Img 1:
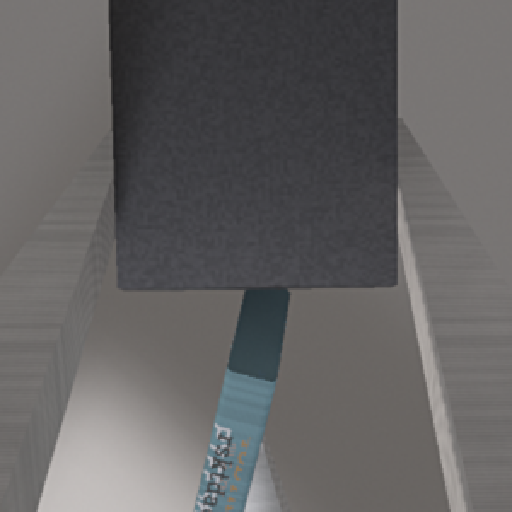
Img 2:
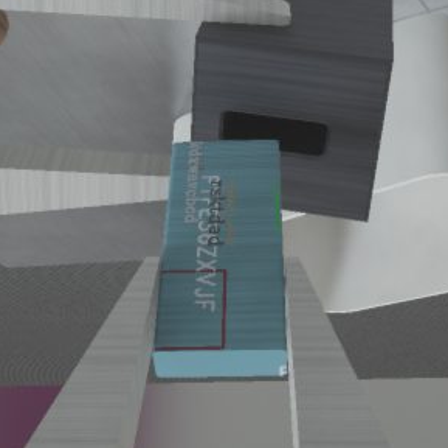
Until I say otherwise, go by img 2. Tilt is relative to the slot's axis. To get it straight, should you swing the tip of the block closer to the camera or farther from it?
farther
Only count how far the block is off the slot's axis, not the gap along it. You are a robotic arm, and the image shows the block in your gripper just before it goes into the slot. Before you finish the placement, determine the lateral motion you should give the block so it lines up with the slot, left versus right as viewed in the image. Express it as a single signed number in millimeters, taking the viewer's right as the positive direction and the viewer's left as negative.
+9.5 mm
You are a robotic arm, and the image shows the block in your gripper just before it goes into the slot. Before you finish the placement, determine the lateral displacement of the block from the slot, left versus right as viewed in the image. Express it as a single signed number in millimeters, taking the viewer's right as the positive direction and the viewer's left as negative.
-9.5 mm
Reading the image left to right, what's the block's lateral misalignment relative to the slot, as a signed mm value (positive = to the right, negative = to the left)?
-9.5 mm
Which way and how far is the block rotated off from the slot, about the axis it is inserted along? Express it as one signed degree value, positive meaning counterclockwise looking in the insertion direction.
+5°
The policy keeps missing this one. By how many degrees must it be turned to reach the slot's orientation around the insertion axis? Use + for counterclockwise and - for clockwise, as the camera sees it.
-5°
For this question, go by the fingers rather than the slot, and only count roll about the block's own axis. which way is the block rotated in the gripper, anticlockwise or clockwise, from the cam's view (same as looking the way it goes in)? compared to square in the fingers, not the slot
anticlockwise
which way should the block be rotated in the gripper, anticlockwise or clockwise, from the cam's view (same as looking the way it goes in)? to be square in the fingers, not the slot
clockwise
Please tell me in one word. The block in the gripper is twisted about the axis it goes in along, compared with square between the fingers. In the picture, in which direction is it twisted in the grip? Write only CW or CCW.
CCW
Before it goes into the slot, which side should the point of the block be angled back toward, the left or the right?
It should be angled back toward the right.
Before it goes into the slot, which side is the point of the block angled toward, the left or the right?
It's angled toward the left.
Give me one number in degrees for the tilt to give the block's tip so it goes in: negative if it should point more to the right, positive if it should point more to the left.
-11°
